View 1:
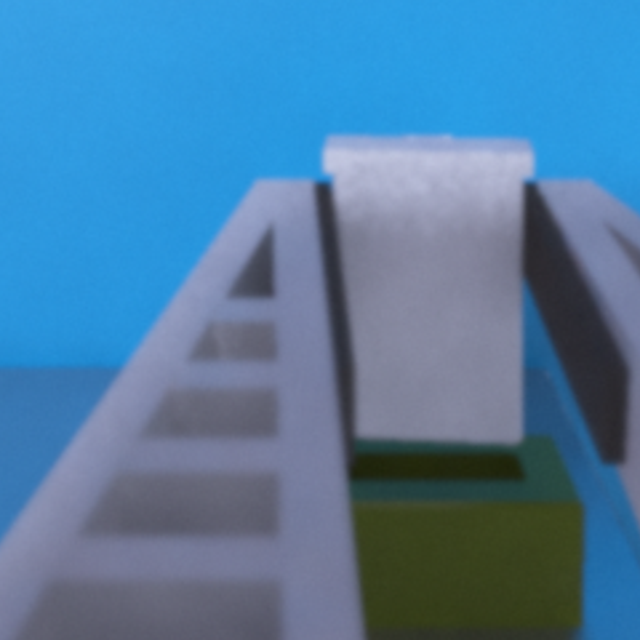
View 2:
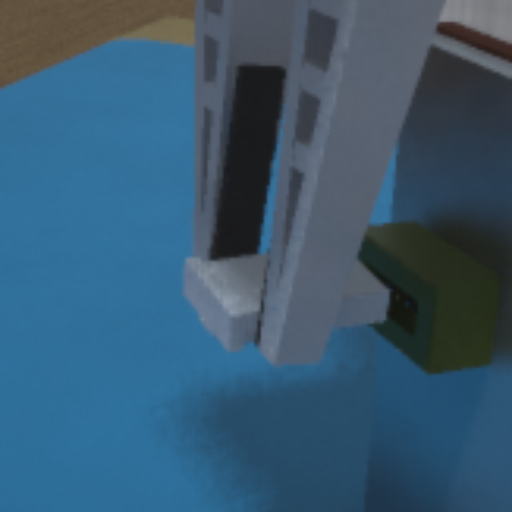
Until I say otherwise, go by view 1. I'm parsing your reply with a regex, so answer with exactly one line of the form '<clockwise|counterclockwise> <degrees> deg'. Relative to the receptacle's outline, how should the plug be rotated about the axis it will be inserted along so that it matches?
counterclockwise 6 deg
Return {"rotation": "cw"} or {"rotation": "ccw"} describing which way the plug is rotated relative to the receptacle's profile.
{"rotation": "cw"}
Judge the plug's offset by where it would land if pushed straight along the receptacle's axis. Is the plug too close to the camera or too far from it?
Too close
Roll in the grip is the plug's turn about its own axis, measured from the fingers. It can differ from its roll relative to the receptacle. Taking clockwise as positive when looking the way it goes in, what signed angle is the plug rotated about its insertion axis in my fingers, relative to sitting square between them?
6°
